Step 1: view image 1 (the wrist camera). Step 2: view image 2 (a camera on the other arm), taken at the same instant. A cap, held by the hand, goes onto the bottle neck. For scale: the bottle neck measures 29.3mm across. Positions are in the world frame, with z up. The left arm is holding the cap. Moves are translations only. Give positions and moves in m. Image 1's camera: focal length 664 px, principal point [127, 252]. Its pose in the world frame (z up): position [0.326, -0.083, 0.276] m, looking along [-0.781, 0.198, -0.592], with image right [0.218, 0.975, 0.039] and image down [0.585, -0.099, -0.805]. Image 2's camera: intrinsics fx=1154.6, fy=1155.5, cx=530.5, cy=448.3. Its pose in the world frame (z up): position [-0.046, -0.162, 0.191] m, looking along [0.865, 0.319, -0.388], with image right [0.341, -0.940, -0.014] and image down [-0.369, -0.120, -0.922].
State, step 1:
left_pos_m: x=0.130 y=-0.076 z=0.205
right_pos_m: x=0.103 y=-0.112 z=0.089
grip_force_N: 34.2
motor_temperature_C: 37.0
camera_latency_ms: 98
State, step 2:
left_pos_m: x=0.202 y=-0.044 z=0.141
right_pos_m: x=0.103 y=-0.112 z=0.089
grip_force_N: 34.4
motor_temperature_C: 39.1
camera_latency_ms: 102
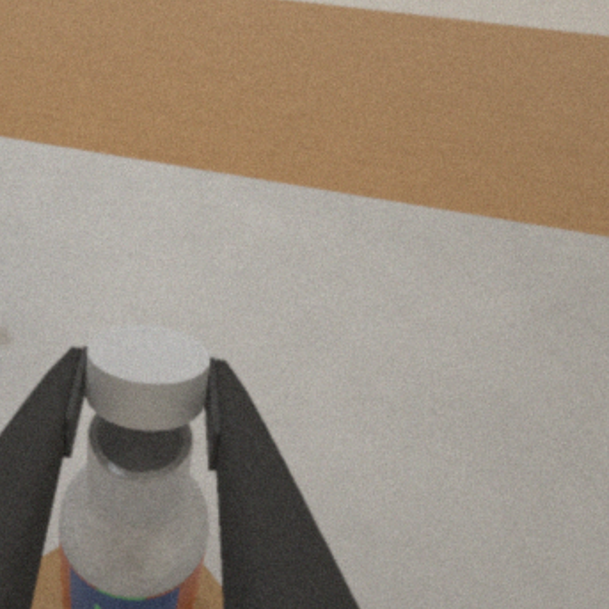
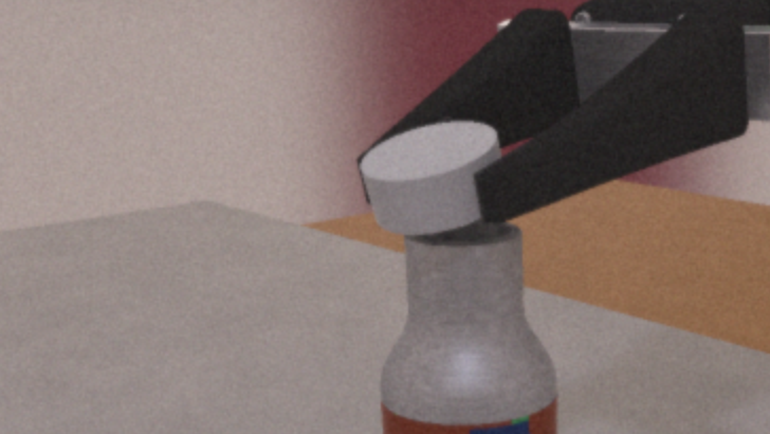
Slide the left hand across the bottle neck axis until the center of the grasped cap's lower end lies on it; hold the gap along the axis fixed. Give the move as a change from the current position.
x=0.007 y=-0.002 z=0.000
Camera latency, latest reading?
102 ms
